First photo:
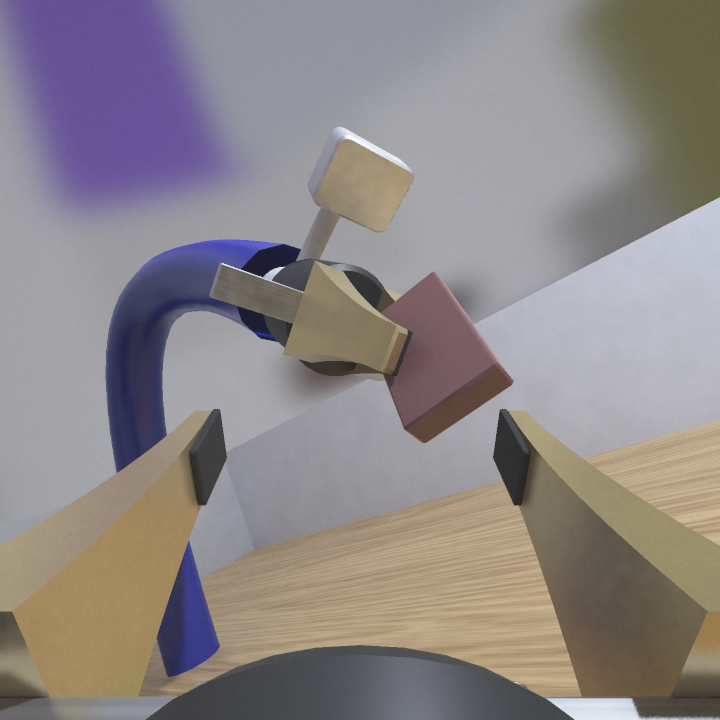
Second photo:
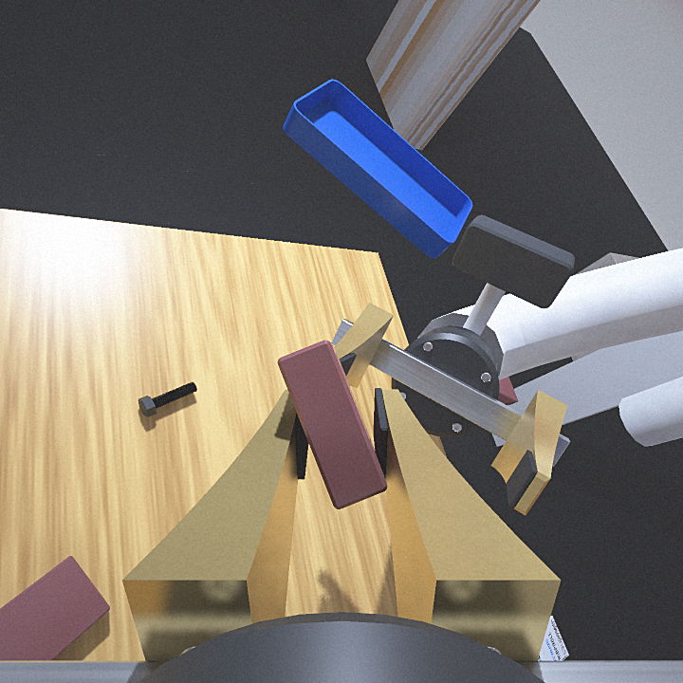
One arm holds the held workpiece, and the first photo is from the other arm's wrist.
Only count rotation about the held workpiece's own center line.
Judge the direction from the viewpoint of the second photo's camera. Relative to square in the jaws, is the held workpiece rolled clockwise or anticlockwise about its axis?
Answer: anticlockwise
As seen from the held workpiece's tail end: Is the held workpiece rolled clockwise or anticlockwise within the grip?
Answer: anticlockwise
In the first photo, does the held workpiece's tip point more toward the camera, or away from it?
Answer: toward
